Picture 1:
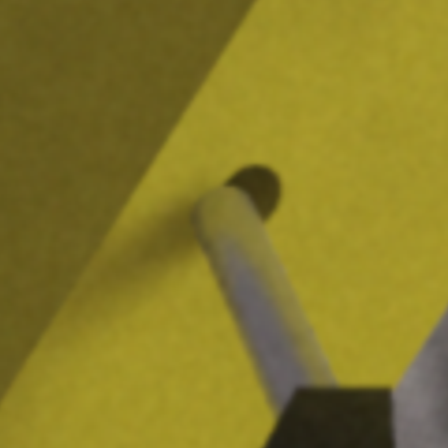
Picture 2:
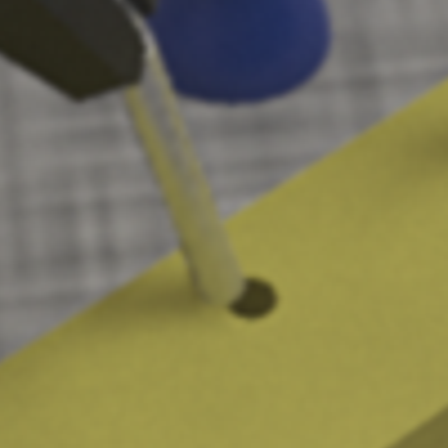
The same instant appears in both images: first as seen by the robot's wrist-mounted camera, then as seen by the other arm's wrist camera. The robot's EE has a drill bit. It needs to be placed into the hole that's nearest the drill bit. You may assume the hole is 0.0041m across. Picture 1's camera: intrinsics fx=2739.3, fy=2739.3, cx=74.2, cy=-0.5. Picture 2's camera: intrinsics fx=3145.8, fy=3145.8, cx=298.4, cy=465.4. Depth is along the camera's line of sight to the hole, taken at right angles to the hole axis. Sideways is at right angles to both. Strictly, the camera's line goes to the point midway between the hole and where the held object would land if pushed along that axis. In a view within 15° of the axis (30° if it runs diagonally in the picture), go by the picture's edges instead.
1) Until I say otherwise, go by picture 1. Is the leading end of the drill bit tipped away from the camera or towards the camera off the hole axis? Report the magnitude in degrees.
Away, 9°

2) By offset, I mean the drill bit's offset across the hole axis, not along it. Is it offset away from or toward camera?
Toward

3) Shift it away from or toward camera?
Away

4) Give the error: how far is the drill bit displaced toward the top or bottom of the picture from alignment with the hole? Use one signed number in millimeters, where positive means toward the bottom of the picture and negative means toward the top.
+1.7 mm

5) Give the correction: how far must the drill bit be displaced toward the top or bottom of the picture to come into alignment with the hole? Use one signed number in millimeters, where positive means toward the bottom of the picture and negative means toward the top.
-1.7 mm

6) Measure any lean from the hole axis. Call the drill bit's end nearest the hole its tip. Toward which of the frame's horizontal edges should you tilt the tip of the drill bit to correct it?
Toward the bottom edge

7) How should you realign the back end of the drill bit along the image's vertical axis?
Tilt it up
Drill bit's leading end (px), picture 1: (221, 212)
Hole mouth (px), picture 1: (250, 198)
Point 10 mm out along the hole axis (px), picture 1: (334, 269)
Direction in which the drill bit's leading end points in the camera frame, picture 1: [-0.16, -0.40, 0.90]
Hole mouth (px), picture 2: (250, 297)
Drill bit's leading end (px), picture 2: (222, 289)
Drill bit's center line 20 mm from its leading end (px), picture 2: (154, 118)
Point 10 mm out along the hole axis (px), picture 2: (253, 215)
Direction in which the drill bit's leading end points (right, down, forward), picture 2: [0.23, 0.58, 0.78]
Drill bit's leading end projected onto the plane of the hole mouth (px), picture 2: (222, 293)
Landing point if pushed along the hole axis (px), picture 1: (217, 208)
